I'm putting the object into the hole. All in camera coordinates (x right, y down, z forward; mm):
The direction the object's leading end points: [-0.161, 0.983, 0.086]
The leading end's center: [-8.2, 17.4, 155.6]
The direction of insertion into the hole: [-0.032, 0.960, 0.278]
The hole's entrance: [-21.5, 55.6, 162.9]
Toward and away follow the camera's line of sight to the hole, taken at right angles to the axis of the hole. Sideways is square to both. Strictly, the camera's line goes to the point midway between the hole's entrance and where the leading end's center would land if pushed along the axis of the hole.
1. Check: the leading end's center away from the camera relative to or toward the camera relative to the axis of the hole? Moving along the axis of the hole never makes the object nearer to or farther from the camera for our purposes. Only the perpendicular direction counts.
away
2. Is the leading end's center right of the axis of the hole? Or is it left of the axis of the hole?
right
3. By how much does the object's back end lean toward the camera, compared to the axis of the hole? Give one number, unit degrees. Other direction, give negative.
-10
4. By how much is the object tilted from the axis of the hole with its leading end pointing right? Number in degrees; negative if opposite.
-8
